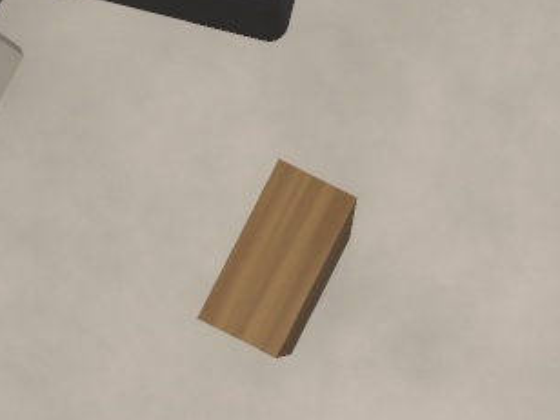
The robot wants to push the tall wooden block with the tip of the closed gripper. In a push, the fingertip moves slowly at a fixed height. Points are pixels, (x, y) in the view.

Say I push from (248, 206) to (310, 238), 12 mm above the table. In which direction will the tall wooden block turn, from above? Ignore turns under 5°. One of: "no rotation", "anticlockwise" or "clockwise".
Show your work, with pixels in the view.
In the view, it goes mostly right.
The center of mass is at (286, 272). Projected to the push's height, it's at (291, 280).
The push's line passes above the center of mass.
Pushing right, above the center of mass, turns it clockwise.
Answer: clockwise
